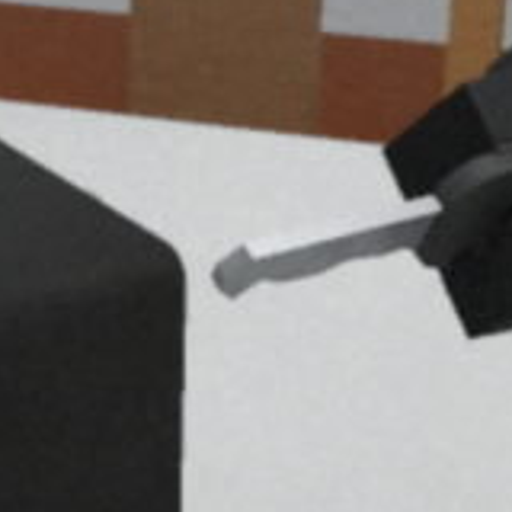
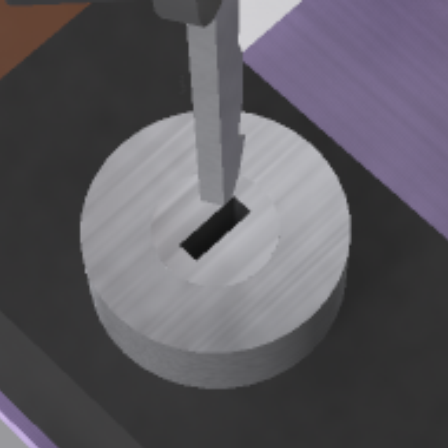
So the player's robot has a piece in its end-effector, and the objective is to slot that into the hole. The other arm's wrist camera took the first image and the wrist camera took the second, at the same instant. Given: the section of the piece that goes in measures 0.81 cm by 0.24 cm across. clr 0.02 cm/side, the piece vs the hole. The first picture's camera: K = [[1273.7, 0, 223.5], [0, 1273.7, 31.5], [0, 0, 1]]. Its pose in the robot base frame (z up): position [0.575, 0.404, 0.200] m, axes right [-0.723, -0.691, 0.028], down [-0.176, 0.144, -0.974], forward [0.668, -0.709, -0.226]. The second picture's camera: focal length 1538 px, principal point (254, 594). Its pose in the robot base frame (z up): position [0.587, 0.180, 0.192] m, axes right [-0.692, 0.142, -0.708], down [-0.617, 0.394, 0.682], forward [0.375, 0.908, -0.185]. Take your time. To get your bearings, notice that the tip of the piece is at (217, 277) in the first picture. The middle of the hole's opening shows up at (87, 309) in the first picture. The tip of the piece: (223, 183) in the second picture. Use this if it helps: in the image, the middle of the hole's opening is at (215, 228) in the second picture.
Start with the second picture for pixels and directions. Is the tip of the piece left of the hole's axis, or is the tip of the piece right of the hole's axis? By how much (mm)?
right, 1.1 mm
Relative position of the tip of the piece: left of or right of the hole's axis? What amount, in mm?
right, 1.1 mm
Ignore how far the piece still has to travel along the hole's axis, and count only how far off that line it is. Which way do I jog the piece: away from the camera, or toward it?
away
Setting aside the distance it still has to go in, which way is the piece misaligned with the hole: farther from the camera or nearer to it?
Nearer
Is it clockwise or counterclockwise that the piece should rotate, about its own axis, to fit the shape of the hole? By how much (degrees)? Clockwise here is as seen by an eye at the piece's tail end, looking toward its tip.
clockwise, 30°
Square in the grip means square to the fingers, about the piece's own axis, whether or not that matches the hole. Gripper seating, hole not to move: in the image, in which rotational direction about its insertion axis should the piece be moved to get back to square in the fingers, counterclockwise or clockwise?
Counterclockwise
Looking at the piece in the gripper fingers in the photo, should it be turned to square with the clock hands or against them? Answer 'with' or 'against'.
against
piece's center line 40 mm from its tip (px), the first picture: (458, 214)
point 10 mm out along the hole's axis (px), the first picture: (161, 290)
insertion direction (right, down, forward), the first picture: [-0.82, 0.11, -0.57]
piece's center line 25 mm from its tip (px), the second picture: (216, 27)
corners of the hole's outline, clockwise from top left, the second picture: (178, 245), (233, 196), (251, 211), (196, 261)
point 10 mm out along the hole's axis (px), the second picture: (212, 180)
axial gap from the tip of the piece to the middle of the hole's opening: 15.6 mm
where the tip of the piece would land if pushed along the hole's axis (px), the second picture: (227, 258)
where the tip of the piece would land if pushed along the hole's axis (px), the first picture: (102, 308)
